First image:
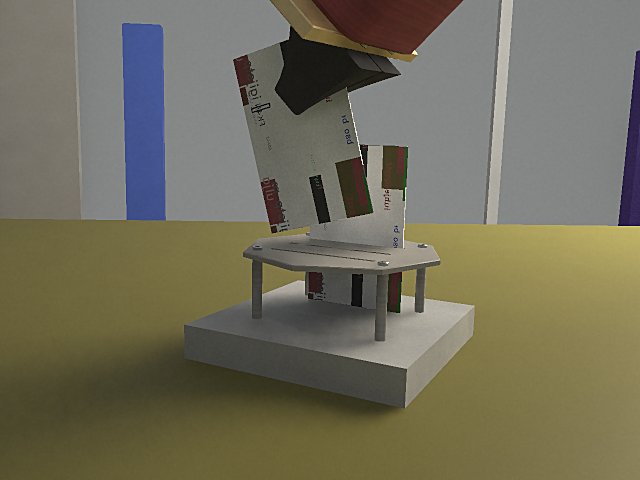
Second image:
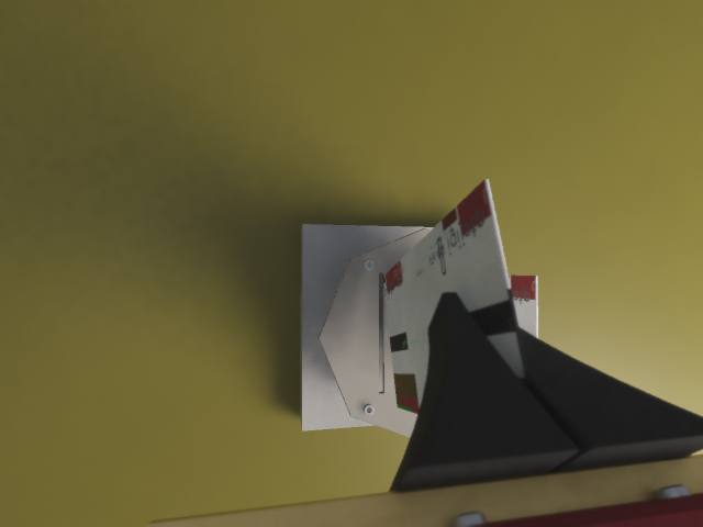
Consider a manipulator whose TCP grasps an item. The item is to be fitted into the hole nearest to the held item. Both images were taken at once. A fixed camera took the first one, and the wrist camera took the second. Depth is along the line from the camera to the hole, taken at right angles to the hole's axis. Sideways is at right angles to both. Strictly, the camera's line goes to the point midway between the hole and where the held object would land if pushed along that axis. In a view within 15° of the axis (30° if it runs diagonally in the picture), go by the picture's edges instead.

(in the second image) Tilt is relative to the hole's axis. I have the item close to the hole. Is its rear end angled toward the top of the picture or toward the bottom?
Top
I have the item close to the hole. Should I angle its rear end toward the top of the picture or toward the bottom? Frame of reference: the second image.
Bottom
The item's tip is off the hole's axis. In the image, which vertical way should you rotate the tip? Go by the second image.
Up
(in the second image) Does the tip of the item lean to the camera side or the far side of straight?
It leans to the far side, by 9°.
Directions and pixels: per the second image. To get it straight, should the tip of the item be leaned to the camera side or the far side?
Lean it 9° to the camera side.
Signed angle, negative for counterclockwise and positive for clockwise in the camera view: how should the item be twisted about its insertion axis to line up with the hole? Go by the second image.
2°
